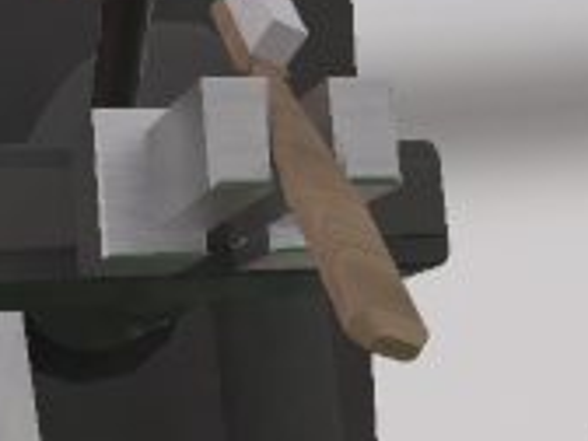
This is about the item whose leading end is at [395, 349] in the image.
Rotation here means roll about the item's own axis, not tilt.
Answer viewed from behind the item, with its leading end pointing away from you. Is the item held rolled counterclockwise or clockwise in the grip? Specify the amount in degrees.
24 deg counterclockwise
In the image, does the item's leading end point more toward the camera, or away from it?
toward
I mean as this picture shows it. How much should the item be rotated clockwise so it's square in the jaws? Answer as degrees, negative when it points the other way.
-24
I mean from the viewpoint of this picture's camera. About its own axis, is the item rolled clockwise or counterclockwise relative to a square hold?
clockwise
